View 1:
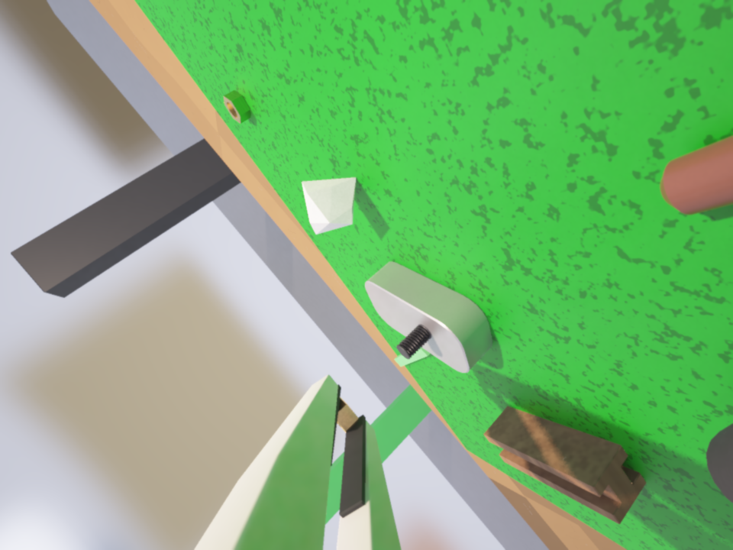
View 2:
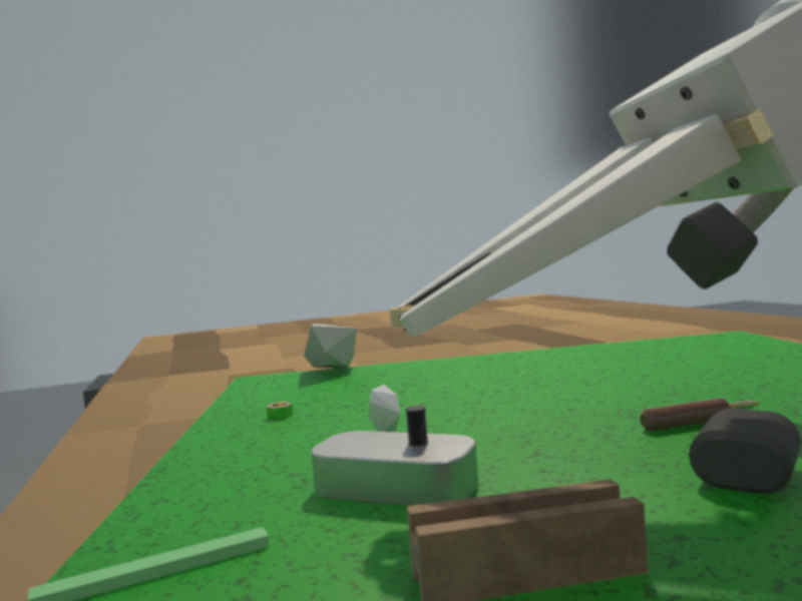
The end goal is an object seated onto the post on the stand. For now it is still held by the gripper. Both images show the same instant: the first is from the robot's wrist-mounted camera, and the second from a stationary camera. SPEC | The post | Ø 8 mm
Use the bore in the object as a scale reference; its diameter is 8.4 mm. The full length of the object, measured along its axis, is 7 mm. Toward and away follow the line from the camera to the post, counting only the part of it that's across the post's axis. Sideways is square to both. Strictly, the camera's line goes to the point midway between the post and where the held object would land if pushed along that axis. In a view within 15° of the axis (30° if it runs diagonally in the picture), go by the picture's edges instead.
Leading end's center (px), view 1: [347, 406]
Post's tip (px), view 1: [402, 352]
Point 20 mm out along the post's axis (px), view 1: [367, 386]
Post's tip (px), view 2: [415, 407]
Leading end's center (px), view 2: [408, 325]
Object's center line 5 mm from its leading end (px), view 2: [407, 312]
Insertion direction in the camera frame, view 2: [0.08, 0.99, 0.08]
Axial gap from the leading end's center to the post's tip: 30.9 mm
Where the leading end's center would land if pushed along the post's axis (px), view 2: [415, 407]
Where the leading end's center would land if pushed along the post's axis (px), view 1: [402, 352]
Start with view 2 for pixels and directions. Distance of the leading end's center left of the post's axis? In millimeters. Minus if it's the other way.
0.0
